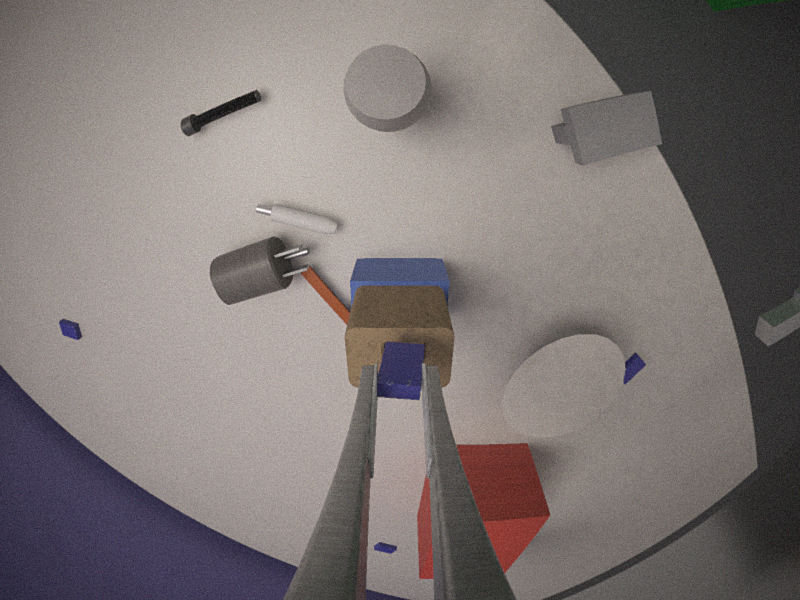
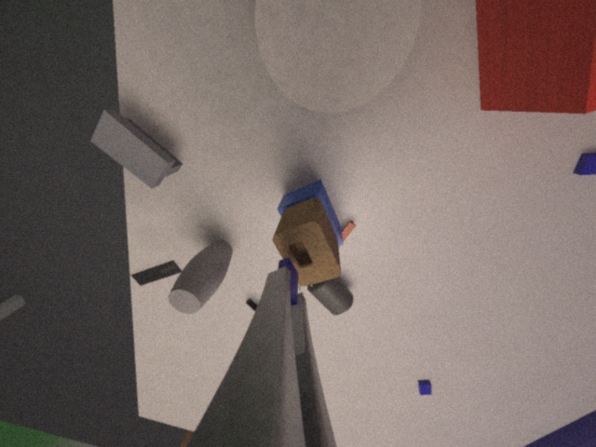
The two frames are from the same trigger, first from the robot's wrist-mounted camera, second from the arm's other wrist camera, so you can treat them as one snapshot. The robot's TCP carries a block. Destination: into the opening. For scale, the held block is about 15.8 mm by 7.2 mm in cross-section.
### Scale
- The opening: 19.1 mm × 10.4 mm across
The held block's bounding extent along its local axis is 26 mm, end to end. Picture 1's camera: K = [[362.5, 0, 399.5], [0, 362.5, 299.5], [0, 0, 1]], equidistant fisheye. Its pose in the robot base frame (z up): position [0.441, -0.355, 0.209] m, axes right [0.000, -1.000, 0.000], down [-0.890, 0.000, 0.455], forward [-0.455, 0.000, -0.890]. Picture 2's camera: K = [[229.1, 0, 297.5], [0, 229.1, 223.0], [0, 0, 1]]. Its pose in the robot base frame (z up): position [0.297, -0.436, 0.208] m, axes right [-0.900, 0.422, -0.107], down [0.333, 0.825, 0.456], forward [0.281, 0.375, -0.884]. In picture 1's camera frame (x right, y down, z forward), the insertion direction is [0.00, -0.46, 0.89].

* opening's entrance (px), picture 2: (300, 255)
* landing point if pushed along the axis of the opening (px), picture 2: (290, 259)
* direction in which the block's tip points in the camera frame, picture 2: [0.03, -0.53, 0.85]
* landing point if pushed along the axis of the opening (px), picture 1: (404, 338)
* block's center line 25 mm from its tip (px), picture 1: (398, 391)
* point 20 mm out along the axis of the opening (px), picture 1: (405, 381)
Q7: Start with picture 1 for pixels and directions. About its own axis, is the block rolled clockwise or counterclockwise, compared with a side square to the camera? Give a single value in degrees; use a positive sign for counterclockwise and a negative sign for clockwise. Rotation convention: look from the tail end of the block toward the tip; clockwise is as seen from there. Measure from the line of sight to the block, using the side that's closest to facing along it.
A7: 7.1
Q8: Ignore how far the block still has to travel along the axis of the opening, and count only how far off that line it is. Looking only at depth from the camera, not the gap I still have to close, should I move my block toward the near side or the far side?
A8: Toward the far side.
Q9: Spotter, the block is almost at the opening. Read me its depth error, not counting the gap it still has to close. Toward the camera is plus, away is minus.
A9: +7.9 mm
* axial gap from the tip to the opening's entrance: 8.7 mm
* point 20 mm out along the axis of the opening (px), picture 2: (297, 274)
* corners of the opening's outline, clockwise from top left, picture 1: (383, 343), (427, 343), (426, 362), (384, 362)
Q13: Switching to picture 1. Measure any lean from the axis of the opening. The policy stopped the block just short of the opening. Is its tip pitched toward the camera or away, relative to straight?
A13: Its tip is pitched toward the camera.
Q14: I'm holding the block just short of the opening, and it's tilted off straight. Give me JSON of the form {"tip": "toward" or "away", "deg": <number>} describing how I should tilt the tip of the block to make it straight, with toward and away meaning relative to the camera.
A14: {"tip": "away", "deg": 1.8}
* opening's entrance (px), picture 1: (405, 353)
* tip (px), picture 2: (288, 266)
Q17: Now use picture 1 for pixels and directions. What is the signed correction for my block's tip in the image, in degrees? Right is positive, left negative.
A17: -6.4°
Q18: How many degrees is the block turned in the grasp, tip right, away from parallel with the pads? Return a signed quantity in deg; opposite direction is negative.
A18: 6.3
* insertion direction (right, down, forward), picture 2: [0.11, -0.46, 0.88]
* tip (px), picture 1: (405, 349)
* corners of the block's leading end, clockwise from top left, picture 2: (278, 260), (288, 256), (298, 273), (289, 276)
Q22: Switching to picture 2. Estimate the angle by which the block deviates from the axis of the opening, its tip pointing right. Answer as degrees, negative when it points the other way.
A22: -5.2
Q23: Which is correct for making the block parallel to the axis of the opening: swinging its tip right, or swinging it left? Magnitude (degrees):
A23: right, 5.2°
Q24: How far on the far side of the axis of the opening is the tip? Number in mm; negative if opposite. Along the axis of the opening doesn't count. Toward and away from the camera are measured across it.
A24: 4.7
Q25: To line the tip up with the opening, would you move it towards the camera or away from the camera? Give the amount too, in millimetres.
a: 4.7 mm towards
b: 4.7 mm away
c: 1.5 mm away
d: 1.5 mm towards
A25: a
